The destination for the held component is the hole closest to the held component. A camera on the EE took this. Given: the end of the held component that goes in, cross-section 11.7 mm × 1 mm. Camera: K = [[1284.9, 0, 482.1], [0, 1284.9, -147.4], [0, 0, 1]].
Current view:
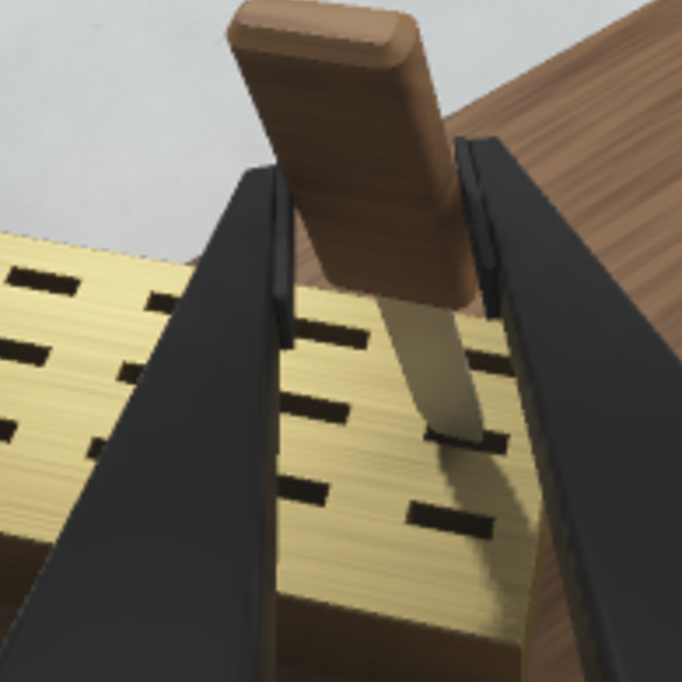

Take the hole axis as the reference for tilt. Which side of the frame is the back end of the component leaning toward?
Left
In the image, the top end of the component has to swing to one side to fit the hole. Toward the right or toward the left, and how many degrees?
Toward the right, 6°
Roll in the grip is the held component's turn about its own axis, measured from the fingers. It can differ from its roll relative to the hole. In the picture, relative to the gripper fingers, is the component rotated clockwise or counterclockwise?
It's rotated clockwise.
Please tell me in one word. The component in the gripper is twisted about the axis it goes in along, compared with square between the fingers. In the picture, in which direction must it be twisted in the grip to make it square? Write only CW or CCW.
CCW
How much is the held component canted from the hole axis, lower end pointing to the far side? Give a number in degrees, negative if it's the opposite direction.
-4
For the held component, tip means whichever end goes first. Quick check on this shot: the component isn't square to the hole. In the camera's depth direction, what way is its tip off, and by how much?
Toward the camera, 4°
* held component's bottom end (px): (457, 436)
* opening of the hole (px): (466, 437)
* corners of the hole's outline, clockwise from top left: (428, 419), (508, 435), (505, 455), (424, 439)
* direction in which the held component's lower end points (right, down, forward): [0.14, 0.74, 0.66]
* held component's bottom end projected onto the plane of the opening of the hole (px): (458, 437)
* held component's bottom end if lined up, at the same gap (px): (466, 435)
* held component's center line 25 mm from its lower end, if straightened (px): (452, 373)
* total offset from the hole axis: 0.14 cm
